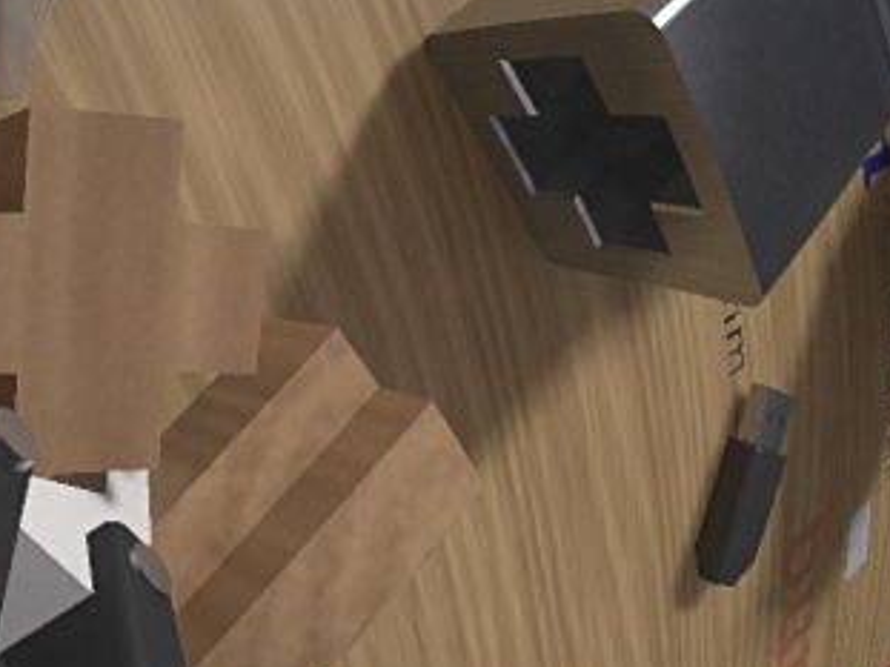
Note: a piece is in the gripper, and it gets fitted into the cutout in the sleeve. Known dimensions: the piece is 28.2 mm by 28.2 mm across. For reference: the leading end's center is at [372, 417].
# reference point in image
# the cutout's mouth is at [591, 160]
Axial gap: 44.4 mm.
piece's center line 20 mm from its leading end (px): [252, 552]
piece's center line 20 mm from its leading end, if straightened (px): [244, 546]
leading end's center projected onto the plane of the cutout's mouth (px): [602, 181]
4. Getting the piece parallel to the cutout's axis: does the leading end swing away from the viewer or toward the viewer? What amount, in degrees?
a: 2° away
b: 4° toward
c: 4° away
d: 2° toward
b
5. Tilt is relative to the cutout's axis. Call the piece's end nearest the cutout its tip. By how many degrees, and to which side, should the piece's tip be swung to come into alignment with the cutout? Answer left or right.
3 degrees, right
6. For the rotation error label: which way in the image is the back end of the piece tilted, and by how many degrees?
Right, 3°
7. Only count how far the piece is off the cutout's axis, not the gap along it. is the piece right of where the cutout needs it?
yes
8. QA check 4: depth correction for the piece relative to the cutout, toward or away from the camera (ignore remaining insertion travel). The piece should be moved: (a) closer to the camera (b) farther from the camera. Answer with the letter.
a
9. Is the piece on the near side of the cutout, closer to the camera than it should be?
No
